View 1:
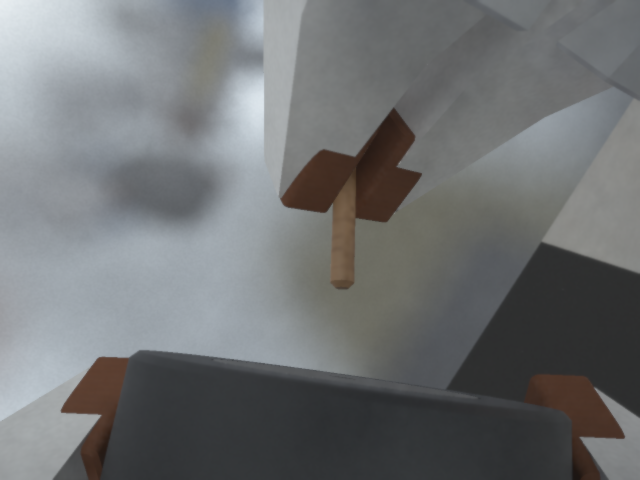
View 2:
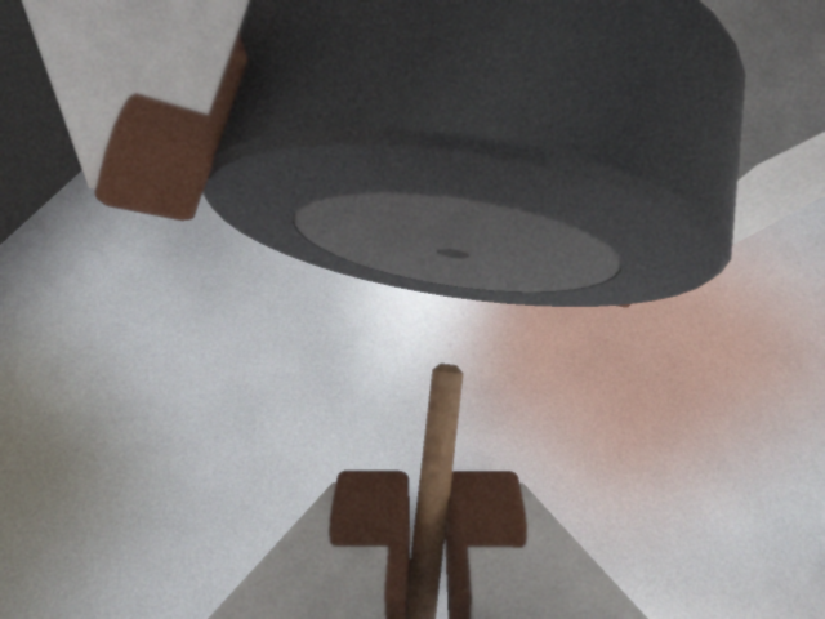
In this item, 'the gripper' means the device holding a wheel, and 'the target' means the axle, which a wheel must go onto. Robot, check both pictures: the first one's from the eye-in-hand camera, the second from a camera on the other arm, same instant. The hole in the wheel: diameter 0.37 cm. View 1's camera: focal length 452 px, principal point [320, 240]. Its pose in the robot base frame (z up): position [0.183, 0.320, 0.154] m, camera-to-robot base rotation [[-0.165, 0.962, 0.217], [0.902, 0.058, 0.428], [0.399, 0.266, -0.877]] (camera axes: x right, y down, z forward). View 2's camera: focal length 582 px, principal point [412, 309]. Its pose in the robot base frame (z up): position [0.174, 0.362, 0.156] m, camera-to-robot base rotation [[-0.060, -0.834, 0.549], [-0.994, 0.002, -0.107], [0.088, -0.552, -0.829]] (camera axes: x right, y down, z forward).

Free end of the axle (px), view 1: [342, 288]
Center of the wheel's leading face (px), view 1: [342, 377]
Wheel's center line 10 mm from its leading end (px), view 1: [333, 455]
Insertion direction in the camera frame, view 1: [0.04, -0.94, 0.33]
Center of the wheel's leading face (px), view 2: [453, 253]
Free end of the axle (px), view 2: [448, 364]
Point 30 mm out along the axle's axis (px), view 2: [478, 100]
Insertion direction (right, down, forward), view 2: [-0.12, 0.99, -0.04]
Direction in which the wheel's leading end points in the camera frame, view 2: [-0.16, 0.98, -0.15]
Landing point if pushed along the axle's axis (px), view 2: [440, 362]
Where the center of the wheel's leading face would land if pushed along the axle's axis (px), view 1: [344, 289]
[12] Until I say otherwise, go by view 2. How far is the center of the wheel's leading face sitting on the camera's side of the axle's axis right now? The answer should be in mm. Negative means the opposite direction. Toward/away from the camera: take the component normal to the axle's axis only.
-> -0.6
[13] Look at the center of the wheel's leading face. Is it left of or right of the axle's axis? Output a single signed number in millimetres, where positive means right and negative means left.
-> -0.9
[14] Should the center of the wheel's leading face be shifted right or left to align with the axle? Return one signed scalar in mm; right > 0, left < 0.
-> 0.9
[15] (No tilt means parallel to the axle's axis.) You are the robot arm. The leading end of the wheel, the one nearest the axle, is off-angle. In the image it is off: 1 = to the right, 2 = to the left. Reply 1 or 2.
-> 2
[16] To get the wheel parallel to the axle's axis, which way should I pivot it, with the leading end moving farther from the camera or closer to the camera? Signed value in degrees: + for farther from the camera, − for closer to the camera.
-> 6
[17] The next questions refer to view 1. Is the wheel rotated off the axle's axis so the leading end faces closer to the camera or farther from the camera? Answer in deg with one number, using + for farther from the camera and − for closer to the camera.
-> -4
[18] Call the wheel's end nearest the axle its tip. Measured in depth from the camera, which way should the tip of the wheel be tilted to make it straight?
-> Away from the camera
